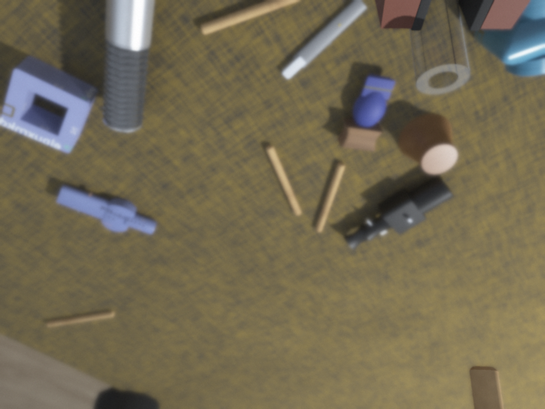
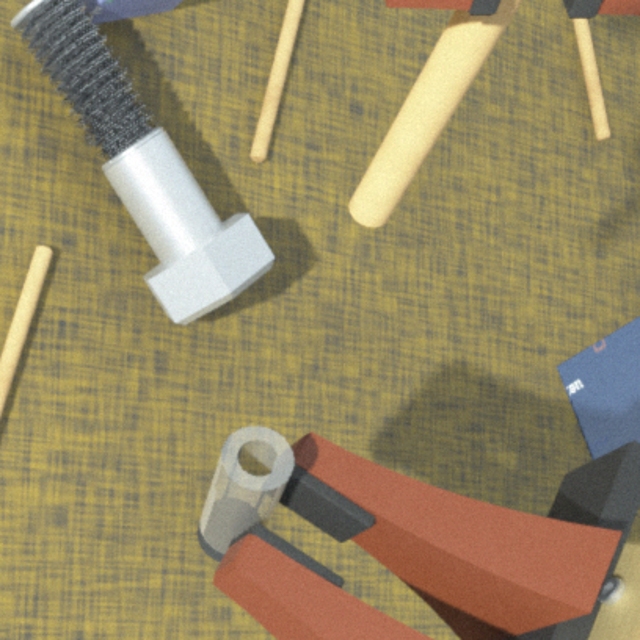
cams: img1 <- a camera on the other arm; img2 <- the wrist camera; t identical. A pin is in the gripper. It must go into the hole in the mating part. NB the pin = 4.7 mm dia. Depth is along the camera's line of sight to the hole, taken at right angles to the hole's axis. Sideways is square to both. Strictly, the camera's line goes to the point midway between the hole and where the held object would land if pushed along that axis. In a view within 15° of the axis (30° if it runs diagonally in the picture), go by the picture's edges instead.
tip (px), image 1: x=482, y=366
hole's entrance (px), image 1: x=442, y=80
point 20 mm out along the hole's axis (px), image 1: x=454, y=160
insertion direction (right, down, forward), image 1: [0.00, -0.95, 0.31]
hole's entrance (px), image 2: x=257, y=458
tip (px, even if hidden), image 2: x=367, y=213
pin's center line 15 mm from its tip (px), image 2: x=423, y=117
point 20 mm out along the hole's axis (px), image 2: x=281, y=396
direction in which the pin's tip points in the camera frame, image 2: [-0.14, 0.42, 0.90]
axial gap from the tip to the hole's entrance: 60.7 mm
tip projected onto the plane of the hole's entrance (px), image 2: x=268, y=457
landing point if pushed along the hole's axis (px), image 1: x=440, y=76
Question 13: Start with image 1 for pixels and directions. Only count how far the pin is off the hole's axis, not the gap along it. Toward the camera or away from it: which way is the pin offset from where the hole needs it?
Toward
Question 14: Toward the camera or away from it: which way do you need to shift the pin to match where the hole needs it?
Away
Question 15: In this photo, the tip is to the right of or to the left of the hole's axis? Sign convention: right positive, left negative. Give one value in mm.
-0.2
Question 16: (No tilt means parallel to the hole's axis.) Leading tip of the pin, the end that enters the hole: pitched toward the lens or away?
Away
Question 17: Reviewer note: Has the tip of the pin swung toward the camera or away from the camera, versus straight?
The tip has swung 6.4° away from the camera.
